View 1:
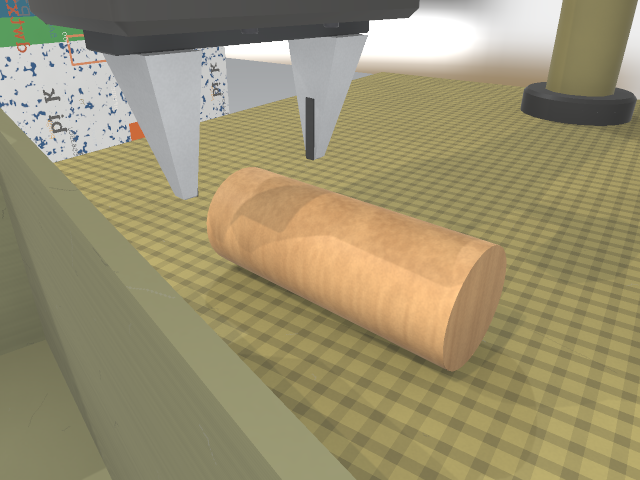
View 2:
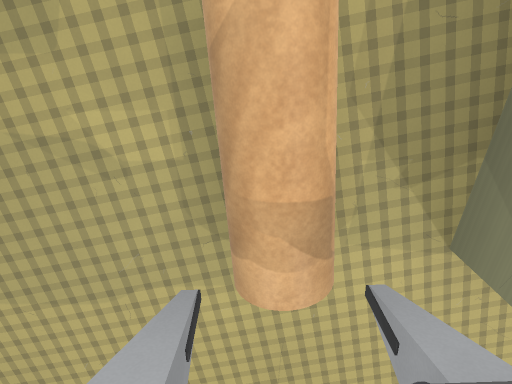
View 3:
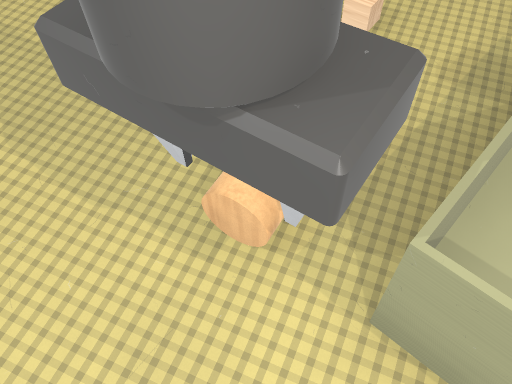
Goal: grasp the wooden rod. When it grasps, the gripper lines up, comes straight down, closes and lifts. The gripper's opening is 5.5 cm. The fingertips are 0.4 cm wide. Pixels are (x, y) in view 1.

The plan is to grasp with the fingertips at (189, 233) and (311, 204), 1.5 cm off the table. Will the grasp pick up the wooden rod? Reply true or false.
false
